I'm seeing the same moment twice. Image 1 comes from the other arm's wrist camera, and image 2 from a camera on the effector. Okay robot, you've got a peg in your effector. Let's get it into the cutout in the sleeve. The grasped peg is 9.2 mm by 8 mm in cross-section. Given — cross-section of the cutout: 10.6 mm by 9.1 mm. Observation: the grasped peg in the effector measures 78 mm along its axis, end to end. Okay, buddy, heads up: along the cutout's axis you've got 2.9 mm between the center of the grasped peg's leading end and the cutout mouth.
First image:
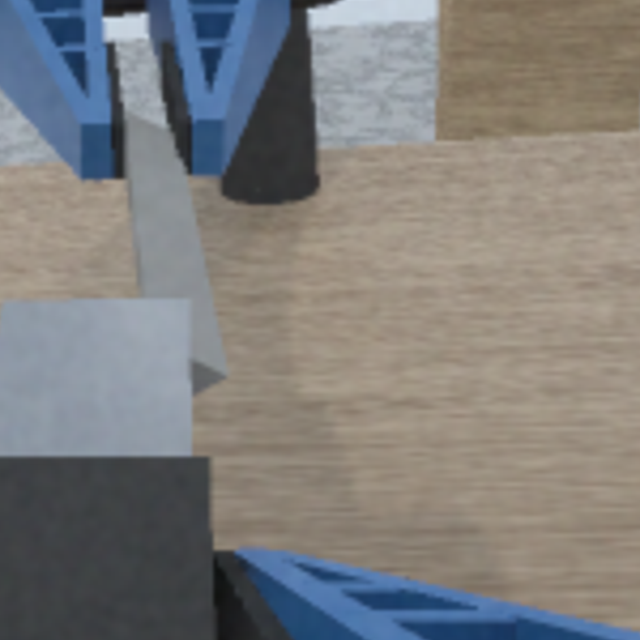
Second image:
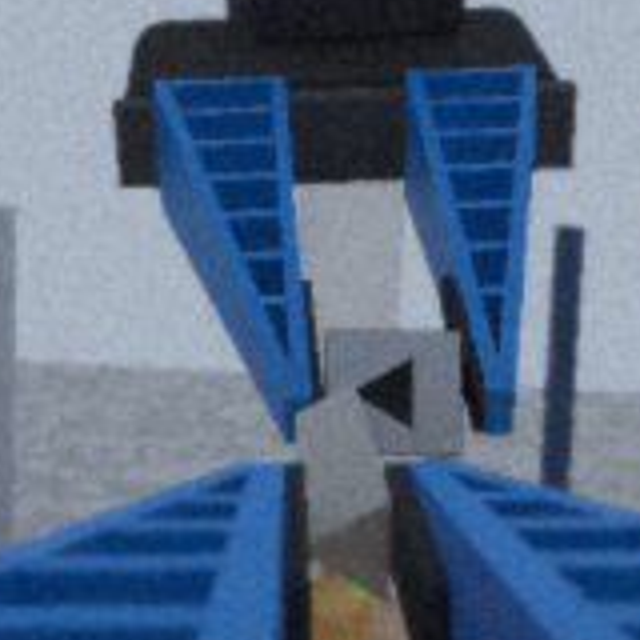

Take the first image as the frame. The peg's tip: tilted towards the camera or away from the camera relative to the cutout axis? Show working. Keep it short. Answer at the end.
Tip at (177, 378)
50 mm back along its center line: (151, 207)
If it were straight, that would be at (177, 157)
The difference has a component of 47.8 px away from the camera
At about 6.87 px/mm, that's 47.8 / 6.87 = 7.0 mm
Its rear end leans asin(7.0 / 50) = 8° that way, so its tip points towards the camera
Answer: towards

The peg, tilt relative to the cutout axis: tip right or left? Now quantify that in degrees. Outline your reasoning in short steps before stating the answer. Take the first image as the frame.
Tip at (177, 378)
50 mm back along its center line: (151, 207)
If it were straight, that would be at (177, 157)
The difference has a component of 23.2 px left
At about 7.74 px/mm, that's 23.2 / 7.74 = 3.0 mm
Its rear end leans asin(3.0 / 50) = 3° that way, so its tip points right
Answer: right, 3°

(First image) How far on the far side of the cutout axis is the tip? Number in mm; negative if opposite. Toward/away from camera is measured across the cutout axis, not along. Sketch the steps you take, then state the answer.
Tip at (177, 378), cutout at (98, 370)
Gap along the axis ≈ 2.9 mm
Pushed straight in, it lands at (177, 394)
Its miss has a component of 22.3 px away from the camera
Scale that way ≈ 8.05 px/mm
Offset = 22.3 / 8.05 = 2.8 mm
Answer: +2.8

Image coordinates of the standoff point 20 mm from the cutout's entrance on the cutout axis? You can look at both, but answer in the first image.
(105, 268)

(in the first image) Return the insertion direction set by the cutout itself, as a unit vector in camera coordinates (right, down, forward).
[-0.09, 0.57, -0.82]

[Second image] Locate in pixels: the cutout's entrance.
(392, 393)

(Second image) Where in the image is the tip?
(334, 415)

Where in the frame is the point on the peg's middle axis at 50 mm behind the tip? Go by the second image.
(347, 487)

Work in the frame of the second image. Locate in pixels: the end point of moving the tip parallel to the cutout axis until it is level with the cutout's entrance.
(335, 415)
